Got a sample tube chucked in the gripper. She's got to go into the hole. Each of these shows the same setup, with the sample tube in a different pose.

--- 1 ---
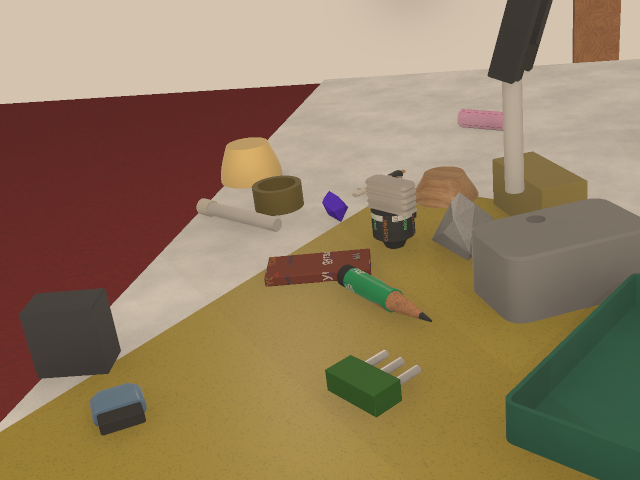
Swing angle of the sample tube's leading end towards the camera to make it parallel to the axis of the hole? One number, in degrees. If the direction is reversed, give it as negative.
-2
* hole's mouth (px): (535, 219)
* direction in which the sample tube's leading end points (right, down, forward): [0.11, 0.93, 0.36]

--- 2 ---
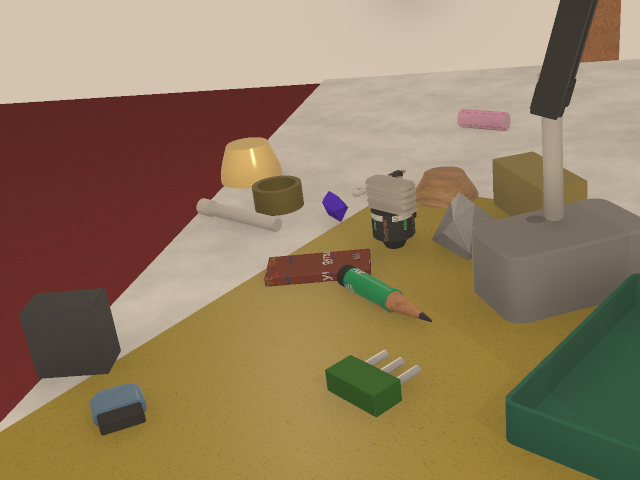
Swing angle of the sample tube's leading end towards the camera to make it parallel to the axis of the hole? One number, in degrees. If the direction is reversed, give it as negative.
7
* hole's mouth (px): (535, 219)
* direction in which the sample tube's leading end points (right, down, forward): [0.17, 0.85, 0.50]
